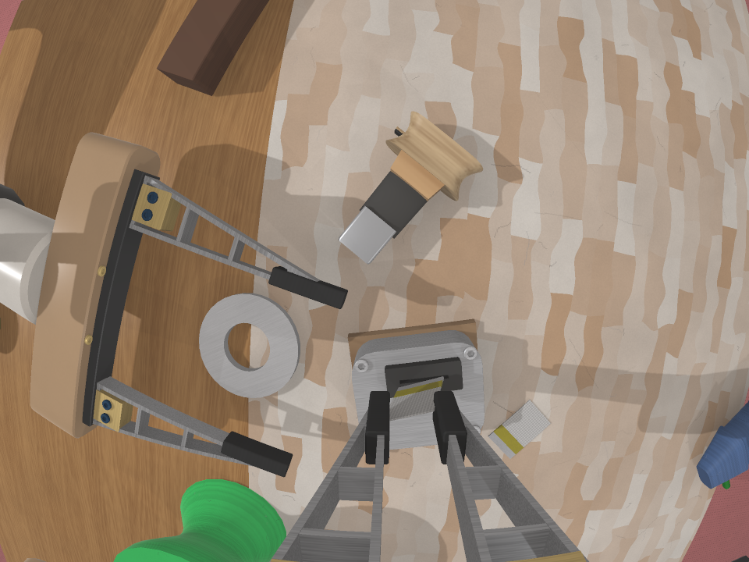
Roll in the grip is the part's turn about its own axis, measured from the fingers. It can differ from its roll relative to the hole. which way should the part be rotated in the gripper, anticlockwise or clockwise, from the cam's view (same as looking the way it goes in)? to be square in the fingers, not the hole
clockwise
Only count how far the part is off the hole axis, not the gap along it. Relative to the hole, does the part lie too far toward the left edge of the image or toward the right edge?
It lies too far toward the left edge.
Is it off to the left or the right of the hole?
left
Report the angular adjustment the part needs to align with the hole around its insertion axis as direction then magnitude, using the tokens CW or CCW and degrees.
CW 14
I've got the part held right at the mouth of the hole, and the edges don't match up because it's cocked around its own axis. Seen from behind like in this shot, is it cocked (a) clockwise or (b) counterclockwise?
b
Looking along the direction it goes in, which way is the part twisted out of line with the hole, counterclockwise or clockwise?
It's twisted 14° counterclockwise out of line.
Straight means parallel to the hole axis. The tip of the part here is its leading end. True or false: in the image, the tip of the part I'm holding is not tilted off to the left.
True
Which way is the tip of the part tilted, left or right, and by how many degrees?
Right, 14 degrees
